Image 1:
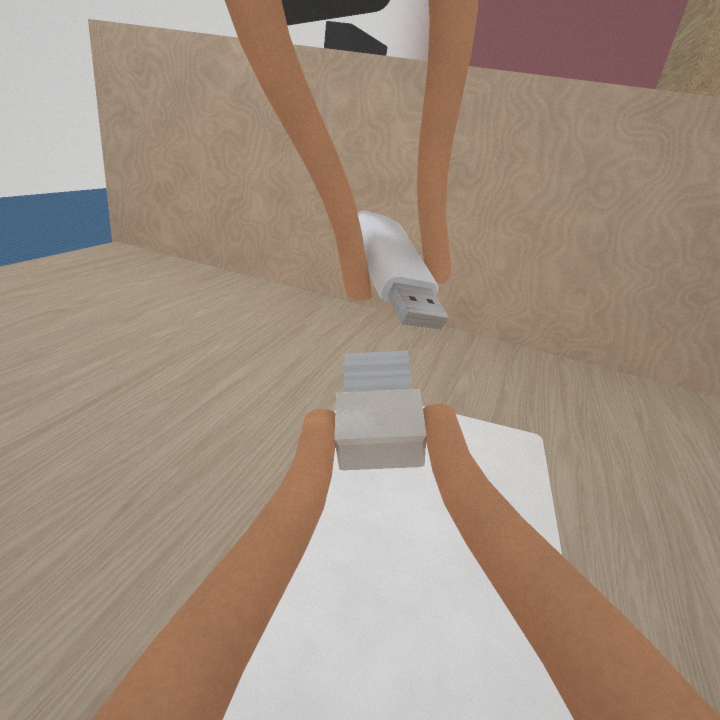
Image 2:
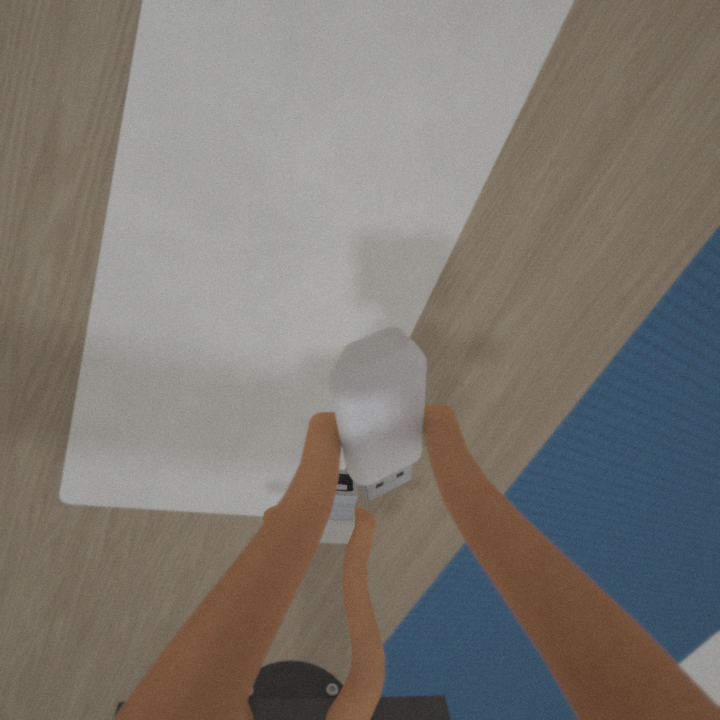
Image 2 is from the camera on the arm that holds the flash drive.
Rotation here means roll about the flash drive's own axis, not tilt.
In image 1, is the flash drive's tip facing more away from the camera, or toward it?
Toward
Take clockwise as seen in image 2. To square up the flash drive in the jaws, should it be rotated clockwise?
Yes
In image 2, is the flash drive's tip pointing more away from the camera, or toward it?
Away
